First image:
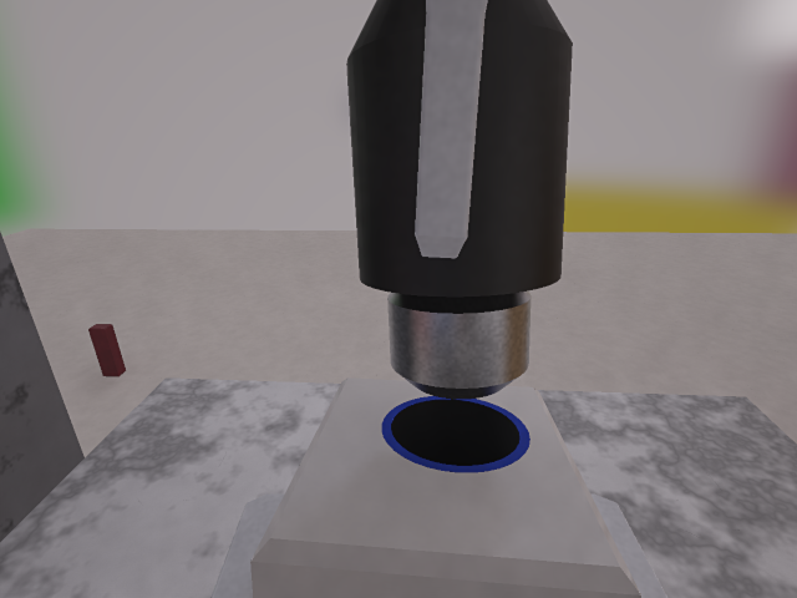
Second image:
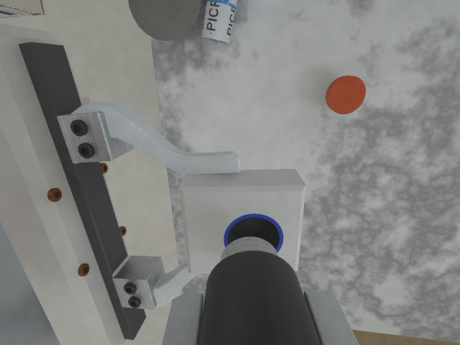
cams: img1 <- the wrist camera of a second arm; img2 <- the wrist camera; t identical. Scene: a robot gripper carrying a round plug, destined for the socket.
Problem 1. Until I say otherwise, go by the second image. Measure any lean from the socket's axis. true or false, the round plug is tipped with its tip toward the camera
false
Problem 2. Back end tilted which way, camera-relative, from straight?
Toward the camera.
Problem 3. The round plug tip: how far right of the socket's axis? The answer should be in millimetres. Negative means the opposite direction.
-2.2
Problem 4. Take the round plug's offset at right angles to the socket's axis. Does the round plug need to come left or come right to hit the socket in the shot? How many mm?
Right, 2.2 mm
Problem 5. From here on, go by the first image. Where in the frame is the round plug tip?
(458, 377)
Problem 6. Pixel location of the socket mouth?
(454, 428)
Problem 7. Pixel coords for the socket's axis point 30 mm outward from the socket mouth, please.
(465, 212)
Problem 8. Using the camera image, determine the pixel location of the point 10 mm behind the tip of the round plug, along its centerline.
(457, 304)
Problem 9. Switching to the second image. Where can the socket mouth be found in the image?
(253, 239)
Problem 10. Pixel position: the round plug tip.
(249, 256)
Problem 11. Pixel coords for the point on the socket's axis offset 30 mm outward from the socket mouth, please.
(264, 316)
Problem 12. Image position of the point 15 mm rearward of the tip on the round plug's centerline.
(252, 292)
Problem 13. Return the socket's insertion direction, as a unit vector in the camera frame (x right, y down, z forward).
[0.00, -0.37, 0.93]
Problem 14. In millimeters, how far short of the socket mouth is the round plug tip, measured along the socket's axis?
8.6 mm
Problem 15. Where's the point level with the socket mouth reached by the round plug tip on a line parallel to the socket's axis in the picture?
(247, 239)
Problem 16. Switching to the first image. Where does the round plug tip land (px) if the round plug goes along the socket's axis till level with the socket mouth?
(455, 436)
